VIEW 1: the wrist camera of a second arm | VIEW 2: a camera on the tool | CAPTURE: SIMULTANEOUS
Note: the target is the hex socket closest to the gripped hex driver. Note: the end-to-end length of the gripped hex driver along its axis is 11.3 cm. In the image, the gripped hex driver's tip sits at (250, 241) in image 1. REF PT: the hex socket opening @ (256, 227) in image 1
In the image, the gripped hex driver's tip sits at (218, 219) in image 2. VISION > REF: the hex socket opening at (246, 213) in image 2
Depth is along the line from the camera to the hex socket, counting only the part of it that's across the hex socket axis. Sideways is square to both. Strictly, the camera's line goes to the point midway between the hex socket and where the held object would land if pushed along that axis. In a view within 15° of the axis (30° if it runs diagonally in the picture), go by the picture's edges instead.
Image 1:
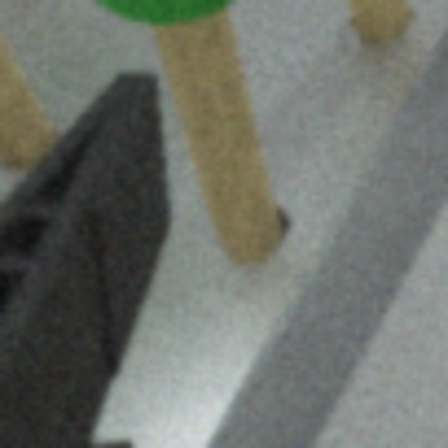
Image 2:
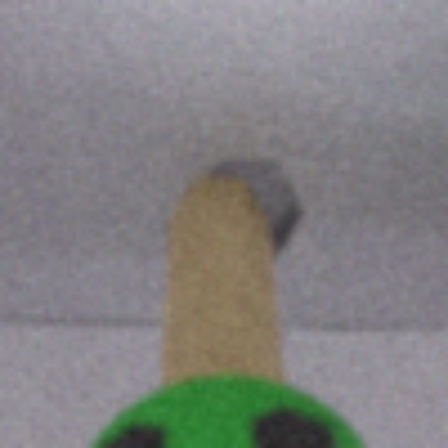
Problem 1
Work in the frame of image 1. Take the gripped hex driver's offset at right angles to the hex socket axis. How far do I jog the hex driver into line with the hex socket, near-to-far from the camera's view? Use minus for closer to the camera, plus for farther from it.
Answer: +2.2 mm

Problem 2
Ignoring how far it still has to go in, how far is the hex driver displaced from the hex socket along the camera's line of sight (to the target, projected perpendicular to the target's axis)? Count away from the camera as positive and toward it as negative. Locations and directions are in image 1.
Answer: -2.2 mm

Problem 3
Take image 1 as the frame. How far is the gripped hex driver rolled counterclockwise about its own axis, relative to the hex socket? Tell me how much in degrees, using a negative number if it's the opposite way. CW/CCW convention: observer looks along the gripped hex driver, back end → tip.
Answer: 0

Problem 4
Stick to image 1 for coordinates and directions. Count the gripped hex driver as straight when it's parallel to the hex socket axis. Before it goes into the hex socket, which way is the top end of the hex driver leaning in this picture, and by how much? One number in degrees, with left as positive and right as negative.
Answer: -4°

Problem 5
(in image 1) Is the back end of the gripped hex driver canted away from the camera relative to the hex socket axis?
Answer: no

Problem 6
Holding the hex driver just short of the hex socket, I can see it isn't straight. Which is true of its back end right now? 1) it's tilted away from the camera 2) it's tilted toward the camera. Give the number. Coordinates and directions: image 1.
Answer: 2

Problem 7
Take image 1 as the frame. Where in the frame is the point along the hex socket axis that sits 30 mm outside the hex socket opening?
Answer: (212, 120)

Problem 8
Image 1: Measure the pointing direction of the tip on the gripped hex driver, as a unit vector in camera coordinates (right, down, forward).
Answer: [0.01, 0.55, 0.84]

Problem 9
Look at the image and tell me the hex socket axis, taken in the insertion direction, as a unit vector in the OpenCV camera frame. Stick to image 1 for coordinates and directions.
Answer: [0.08, 0.55, 0.83]

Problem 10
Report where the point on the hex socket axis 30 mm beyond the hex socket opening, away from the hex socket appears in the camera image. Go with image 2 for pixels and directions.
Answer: (243, 292)

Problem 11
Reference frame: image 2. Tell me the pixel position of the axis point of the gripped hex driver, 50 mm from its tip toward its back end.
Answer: (224, 415)

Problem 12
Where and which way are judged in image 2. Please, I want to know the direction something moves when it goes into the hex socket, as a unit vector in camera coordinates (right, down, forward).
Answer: [0.04, -0.46, 0.89]

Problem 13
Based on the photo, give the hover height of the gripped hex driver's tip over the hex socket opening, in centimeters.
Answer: 0.05 cm

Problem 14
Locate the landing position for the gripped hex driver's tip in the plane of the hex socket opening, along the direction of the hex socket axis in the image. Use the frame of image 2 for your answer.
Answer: (218, 218)

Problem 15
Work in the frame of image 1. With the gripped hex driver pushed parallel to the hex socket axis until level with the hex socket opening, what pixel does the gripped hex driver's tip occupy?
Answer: (251, 242)
